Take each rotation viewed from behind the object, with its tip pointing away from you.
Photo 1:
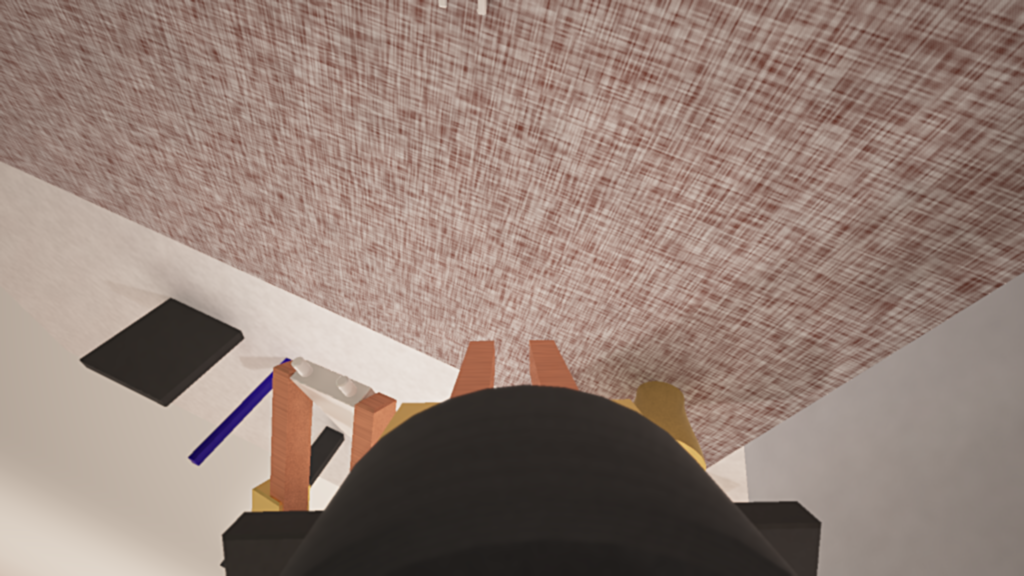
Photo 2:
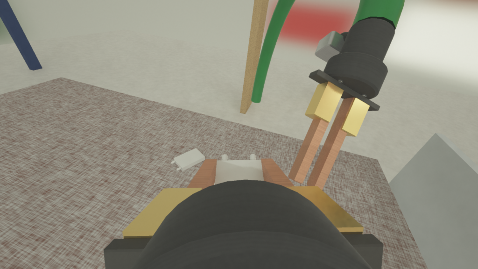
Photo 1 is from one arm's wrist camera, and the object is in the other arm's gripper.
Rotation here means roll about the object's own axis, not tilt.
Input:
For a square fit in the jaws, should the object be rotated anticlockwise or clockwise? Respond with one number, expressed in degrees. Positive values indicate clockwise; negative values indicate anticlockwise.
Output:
0

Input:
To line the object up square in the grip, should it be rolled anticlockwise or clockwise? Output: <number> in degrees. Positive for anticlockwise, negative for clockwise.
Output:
0

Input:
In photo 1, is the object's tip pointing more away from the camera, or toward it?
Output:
Toward
